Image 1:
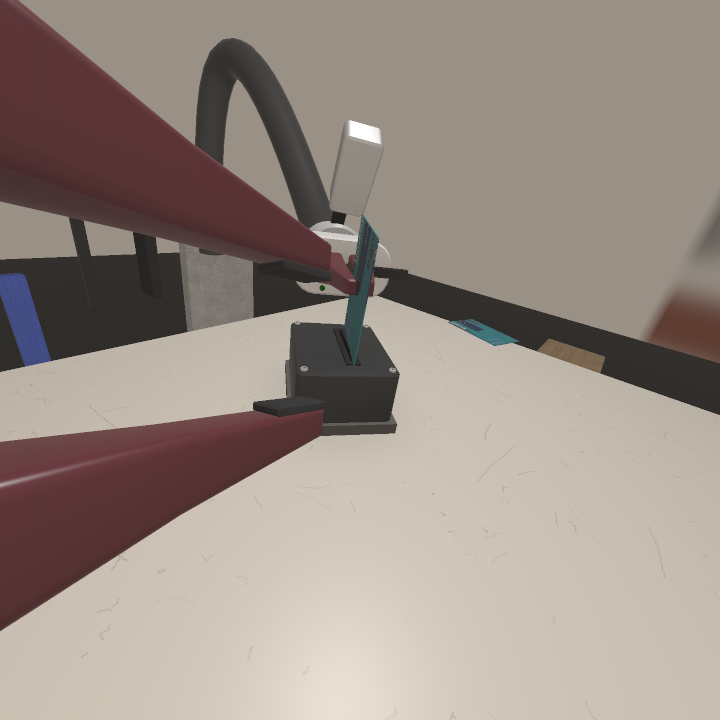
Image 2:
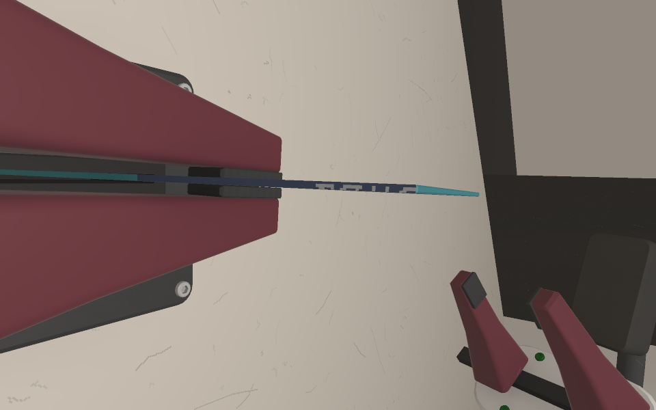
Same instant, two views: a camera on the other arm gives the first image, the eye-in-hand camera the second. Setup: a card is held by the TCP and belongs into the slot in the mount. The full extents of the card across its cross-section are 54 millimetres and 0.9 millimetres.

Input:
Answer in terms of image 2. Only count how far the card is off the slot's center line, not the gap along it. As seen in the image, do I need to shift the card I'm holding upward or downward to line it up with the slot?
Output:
downward
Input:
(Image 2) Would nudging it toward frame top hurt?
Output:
Yes
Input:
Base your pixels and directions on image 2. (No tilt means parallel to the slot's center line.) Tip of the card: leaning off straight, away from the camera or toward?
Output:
Toward
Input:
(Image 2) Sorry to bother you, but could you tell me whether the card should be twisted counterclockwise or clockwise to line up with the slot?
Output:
Counterclockwise
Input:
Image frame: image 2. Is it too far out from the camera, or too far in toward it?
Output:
Too far out from the camera, 9.0 mm.
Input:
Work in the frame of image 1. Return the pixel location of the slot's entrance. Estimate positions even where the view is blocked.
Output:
(345, 344)
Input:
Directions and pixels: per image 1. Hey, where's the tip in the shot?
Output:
(348, 344)
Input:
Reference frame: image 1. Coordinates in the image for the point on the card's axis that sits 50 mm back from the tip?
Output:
(359, 281)
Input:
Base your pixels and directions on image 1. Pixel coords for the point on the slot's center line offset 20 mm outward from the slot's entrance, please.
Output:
(348, 319)
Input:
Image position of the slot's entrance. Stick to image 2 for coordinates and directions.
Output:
(49, 177)
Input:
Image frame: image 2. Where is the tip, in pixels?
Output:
(96, 177)
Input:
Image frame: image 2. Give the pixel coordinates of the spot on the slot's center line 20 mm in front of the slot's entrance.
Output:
(95, 180)
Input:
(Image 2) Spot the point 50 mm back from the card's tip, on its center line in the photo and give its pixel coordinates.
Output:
(268, 184)
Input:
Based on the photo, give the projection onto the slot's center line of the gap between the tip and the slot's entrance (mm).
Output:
3.9 mm
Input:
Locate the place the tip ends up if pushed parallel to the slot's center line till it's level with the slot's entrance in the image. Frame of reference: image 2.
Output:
(88, 176)
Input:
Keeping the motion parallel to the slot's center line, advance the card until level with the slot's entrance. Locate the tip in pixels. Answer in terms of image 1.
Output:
(348, 349)
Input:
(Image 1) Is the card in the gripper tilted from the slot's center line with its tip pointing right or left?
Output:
Left
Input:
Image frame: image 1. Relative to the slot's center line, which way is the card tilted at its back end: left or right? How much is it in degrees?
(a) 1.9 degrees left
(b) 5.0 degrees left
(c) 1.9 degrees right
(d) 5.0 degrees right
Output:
c
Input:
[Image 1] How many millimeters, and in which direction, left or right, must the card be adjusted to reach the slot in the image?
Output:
2.5 mm, left
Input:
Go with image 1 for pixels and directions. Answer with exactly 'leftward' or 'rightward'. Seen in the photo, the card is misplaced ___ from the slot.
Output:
rightward
